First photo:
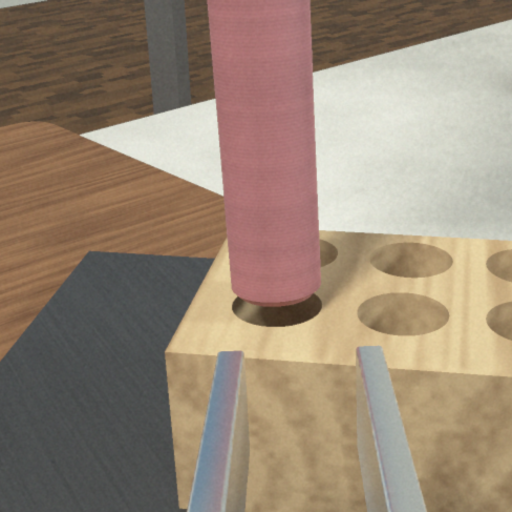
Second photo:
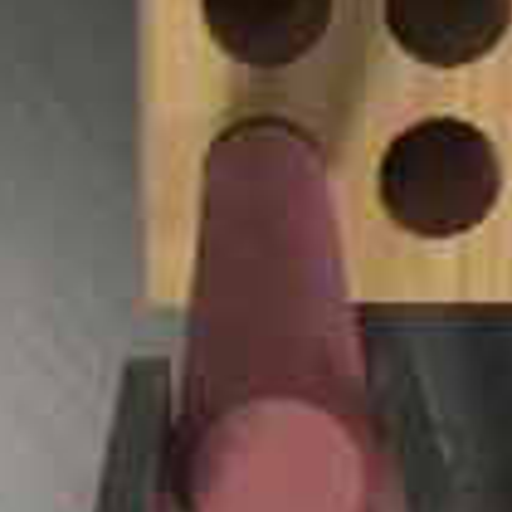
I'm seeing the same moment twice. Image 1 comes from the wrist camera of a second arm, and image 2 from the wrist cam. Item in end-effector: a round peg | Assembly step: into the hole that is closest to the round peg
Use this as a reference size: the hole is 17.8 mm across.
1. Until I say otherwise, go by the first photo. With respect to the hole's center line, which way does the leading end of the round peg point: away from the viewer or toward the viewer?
Toward
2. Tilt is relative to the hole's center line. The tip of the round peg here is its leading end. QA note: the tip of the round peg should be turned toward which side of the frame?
Left
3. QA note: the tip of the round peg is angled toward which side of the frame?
Right
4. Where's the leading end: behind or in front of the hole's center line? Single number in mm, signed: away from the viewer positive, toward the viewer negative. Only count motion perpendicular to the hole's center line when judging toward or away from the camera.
0
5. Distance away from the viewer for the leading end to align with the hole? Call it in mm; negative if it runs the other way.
0
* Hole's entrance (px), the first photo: [277, 305]
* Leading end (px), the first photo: [276, 291]
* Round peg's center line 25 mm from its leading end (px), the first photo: [268, 165]
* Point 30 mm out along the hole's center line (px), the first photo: [273, 157]
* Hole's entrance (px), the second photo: [264, 179]
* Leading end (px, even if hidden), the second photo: [265, 184]
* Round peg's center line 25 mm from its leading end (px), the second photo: [267, 231]
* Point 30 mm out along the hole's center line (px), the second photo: [277, 250]
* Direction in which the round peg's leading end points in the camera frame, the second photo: [-0.02, -0.35, 0.94]
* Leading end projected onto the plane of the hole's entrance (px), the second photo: [264, 178]
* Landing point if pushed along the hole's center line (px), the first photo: [277, 304]
